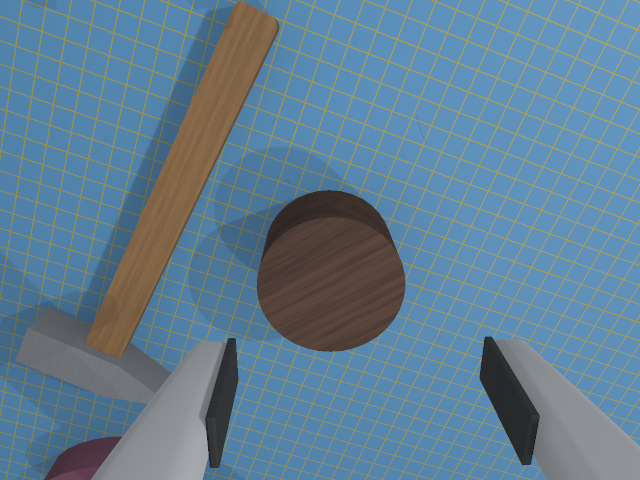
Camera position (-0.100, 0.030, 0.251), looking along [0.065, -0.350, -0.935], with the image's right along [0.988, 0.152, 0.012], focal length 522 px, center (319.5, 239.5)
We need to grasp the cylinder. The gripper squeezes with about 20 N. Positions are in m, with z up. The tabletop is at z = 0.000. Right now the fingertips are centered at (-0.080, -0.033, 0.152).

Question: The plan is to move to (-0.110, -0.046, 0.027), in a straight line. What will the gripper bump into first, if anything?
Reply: The cylinder
